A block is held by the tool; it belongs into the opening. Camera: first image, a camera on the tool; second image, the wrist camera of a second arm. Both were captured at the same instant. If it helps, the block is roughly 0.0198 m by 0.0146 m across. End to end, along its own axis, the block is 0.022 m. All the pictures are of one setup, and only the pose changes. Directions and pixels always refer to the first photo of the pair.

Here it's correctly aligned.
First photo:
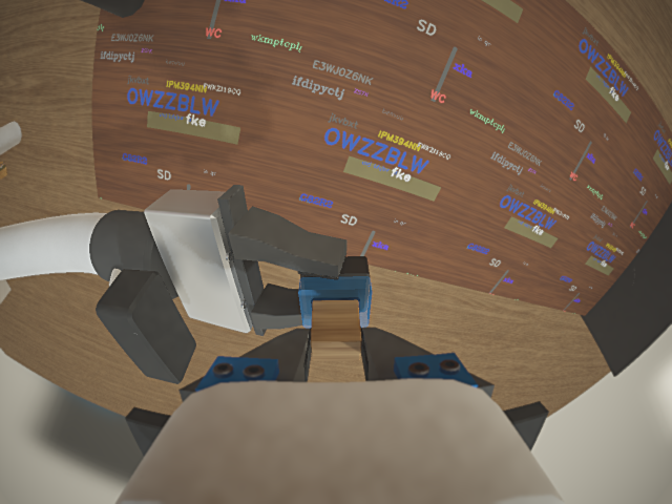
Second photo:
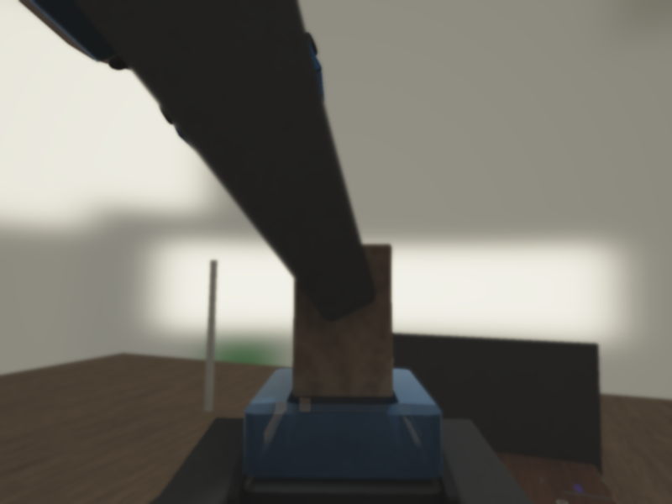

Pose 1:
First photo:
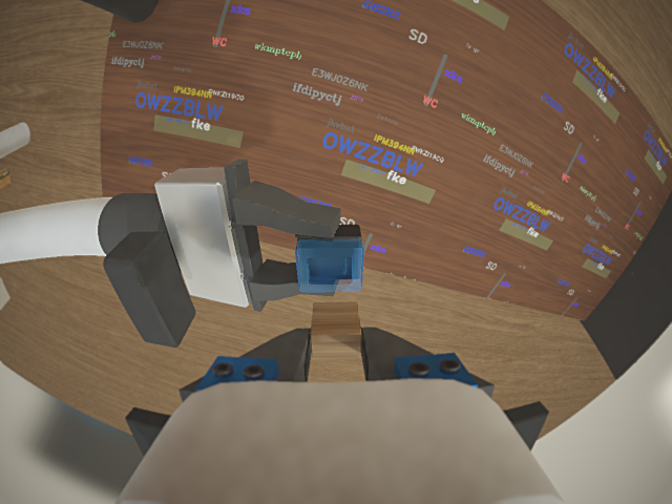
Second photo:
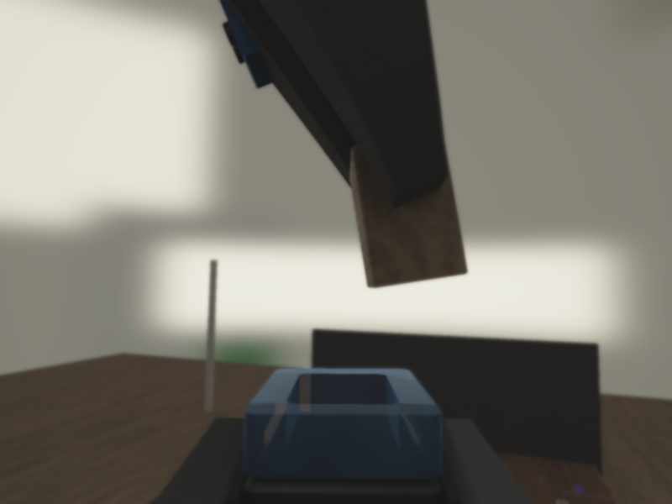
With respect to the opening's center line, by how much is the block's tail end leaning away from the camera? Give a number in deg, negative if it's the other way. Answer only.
-9
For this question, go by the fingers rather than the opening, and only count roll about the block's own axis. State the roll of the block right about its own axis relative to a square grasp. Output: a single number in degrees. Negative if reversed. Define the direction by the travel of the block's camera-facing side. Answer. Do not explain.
0
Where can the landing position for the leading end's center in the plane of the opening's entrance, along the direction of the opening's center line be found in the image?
(335,290)
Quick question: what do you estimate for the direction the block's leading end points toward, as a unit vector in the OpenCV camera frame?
[0.00, -0.42, 0.91]

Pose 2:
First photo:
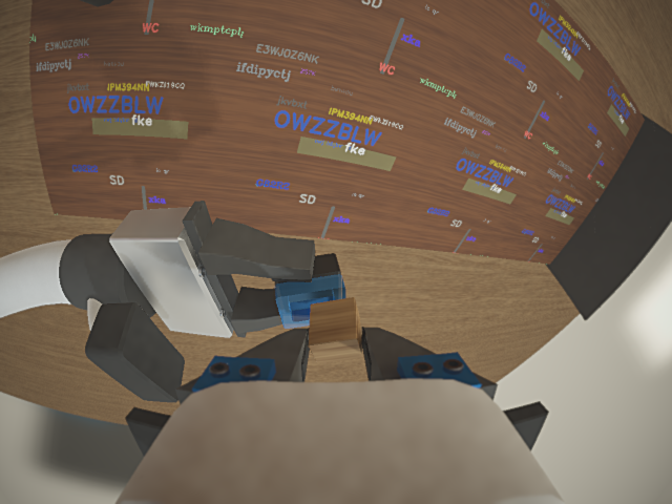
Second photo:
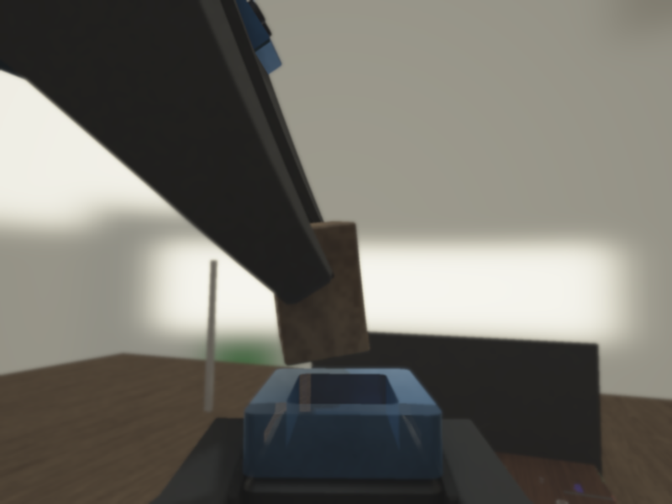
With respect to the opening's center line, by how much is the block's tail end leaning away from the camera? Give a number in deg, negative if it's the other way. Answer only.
-7
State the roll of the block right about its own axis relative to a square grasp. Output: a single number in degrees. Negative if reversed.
-12
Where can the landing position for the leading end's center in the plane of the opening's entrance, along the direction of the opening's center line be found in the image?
(333,300)
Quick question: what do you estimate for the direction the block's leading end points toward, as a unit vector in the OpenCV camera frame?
[0.00, -0.61, 0.80]

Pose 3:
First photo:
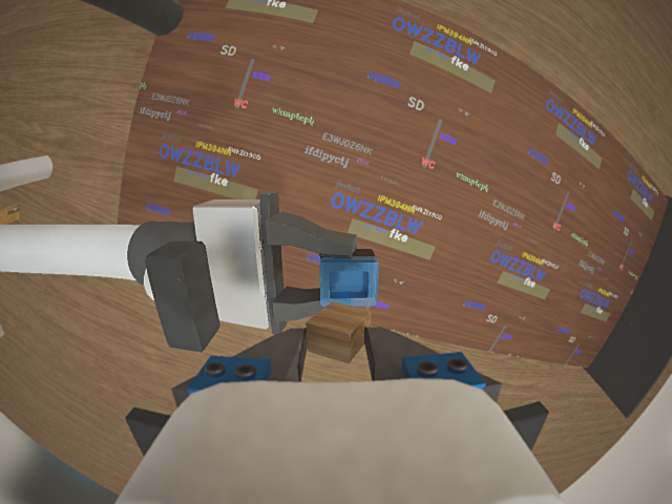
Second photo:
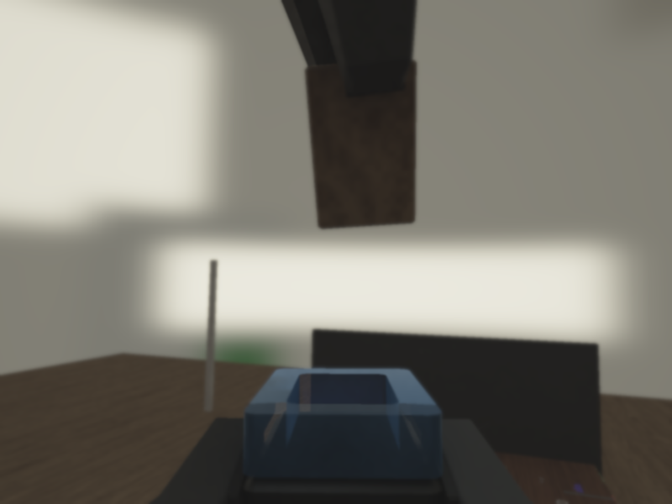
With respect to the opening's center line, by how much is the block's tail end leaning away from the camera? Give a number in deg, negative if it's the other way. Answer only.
-7
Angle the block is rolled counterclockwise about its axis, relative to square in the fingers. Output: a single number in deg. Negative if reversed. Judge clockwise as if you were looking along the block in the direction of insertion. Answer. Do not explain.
-1
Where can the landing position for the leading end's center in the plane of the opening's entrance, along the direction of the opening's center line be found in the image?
(347,290)
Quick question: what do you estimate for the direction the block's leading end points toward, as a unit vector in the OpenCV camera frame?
[0.46, -0.23, 0.85]
